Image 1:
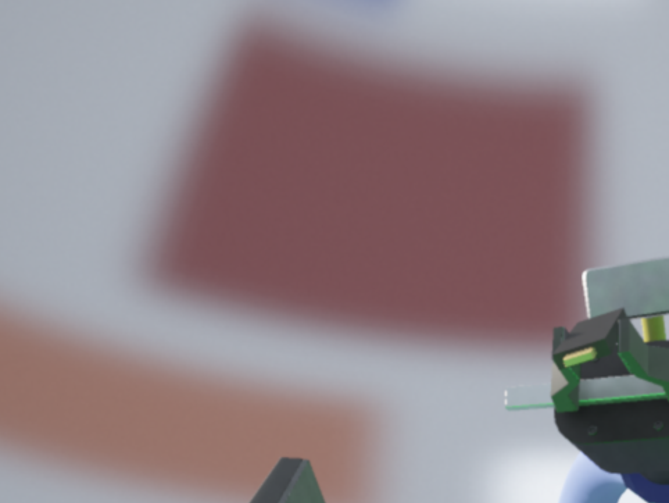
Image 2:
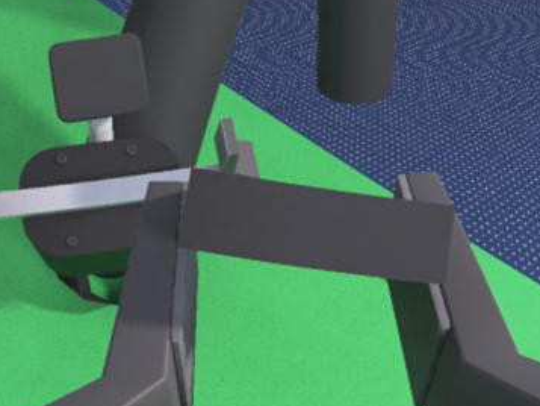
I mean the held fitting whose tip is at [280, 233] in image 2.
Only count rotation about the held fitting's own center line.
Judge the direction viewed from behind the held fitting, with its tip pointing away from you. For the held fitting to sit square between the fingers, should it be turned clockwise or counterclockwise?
Counterclockwise
